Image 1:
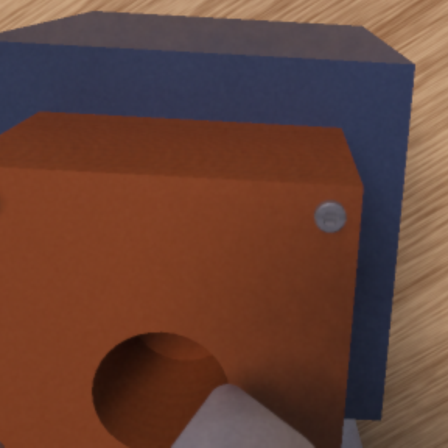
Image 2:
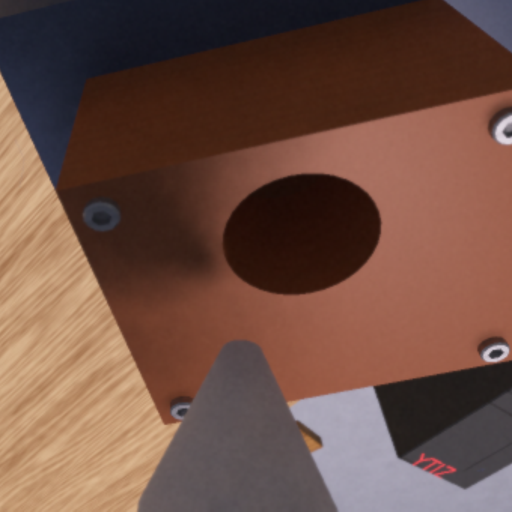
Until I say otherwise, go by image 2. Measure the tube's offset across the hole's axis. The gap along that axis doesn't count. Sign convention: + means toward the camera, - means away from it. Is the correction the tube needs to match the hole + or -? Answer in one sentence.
The correction is +.
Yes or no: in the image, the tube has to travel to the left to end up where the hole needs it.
No
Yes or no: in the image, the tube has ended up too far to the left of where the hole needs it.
Yes
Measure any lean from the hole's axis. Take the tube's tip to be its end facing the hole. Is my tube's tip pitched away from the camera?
No.
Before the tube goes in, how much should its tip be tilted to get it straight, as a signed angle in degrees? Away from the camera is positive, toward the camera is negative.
+6°
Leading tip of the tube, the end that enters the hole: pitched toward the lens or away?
Toward the lens
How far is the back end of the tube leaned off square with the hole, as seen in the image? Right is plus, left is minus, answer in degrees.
-9°
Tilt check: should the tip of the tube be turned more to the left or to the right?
left
